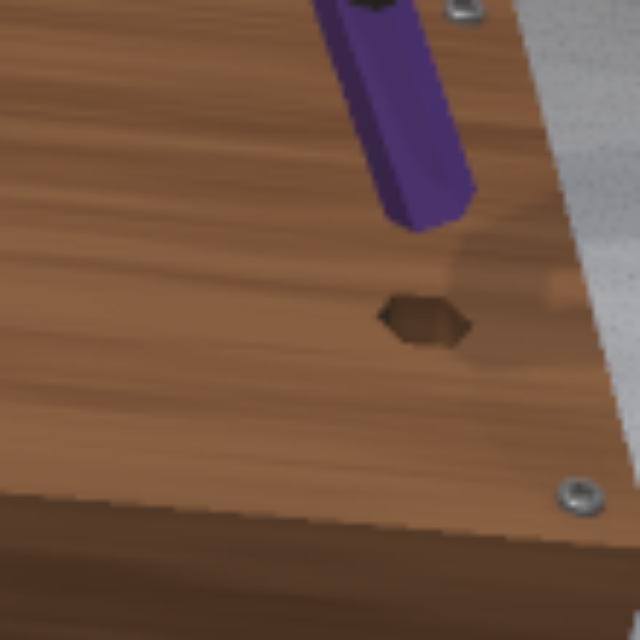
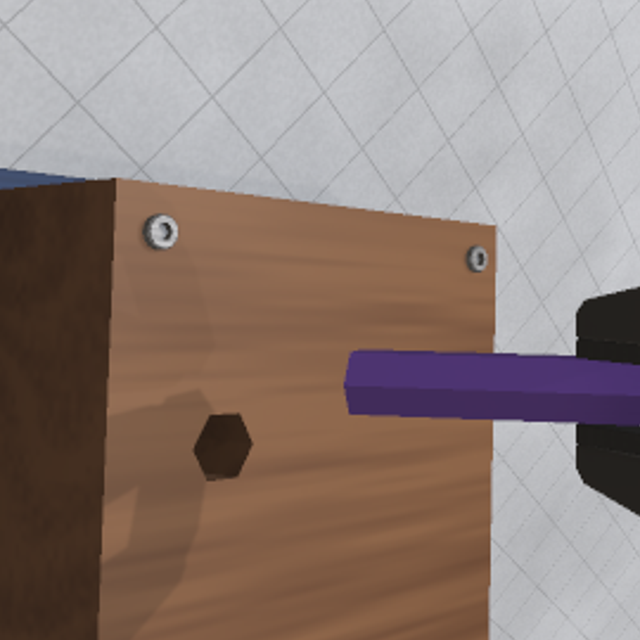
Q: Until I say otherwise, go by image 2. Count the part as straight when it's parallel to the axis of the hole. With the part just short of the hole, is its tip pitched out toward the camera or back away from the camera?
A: Out toward the camera

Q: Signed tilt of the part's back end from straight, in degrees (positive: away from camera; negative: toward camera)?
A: +26°

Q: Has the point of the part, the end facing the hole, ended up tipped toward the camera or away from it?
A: Toward the camera

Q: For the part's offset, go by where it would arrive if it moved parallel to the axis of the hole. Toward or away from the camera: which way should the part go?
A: Toward the camera

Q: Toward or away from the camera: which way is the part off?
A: Away from the camera

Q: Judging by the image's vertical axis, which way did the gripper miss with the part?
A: Up

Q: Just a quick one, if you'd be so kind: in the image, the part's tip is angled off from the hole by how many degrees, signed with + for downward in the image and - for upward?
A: +3°
